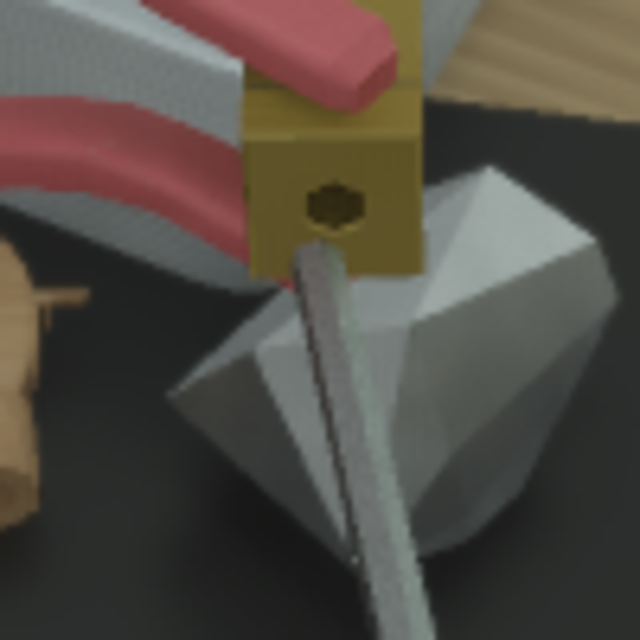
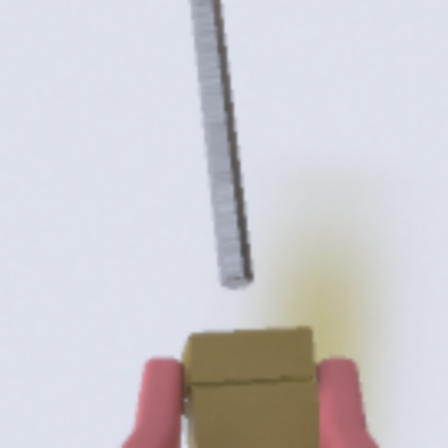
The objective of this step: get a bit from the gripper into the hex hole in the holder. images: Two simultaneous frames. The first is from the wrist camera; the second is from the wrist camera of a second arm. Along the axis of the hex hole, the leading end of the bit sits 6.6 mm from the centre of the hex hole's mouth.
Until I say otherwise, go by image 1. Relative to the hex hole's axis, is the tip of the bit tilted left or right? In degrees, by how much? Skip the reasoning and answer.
10 degrees left
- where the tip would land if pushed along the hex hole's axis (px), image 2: (240, 337)
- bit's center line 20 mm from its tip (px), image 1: (355, 433)
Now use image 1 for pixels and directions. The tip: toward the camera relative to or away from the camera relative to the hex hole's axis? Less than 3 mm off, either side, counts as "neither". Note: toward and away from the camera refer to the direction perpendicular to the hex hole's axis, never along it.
neither
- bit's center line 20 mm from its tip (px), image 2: (220, 138)
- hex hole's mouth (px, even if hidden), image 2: (244, 338)
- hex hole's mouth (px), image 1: (333, 209)
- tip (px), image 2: (237, 284)
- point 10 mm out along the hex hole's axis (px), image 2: (238, 259)
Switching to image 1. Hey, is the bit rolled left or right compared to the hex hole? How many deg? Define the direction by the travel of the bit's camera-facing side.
Can't tell exactly from this view: somewhere between 2 degrees left and 27 degrees right. I'd look again from closer, or from another side.
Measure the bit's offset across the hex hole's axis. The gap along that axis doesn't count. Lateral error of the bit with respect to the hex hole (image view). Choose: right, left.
Left
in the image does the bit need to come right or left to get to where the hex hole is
right
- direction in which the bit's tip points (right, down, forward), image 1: [-0.16, -0.69, 0.71]
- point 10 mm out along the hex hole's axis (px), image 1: (331, 293)
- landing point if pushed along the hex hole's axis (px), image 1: (317, 204)
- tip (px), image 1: (315, 258)
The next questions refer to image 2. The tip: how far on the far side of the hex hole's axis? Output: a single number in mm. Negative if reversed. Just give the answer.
-1.3
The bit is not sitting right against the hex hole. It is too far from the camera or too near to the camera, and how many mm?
Too near to the camera, by 1.3 mm.
